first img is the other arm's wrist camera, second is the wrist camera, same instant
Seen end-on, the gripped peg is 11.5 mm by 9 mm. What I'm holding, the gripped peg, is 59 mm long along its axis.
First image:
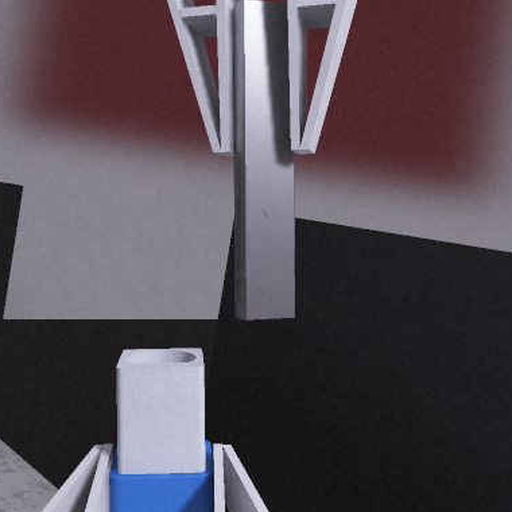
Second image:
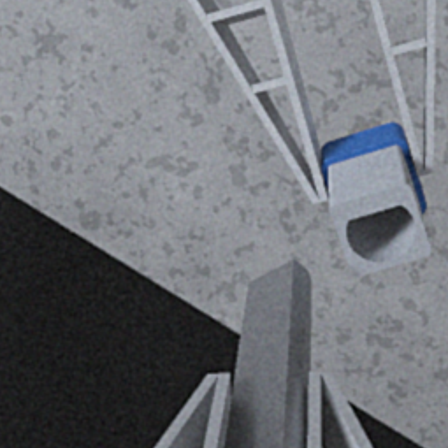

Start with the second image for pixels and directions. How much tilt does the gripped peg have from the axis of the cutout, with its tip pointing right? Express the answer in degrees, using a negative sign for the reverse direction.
0.3
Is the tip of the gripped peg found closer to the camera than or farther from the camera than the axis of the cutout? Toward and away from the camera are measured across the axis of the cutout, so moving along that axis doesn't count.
Farther
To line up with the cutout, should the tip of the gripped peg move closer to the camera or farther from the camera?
Closer
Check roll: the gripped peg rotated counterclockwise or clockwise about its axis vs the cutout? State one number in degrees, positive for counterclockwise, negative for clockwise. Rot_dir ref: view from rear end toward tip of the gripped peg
11.7
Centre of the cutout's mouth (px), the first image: (161, 357)
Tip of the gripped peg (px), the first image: (264, 316)
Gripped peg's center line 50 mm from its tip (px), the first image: (263, 53)
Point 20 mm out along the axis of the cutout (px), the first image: (160, 252)
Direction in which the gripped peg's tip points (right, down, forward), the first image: [0.01, 1.00, 0.01]
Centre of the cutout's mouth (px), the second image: (381, 231)
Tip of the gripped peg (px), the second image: (280, 284)
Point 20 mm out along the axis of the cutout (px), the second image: (389, 288)
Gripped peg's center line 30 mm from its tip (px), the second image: (271, 392)
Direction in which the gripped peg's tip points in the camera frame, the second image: [-0.01, -0.32, 0.95]
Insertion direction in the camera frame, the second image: [-0.02, -0.32, 0.95]
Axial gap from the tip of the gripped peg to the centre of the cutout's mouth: 7.4 mm
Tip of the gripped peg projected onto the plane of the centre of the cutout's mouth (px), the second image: (281, 263)
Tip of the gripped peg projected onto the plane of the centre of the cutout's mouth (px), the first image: (265, 354)
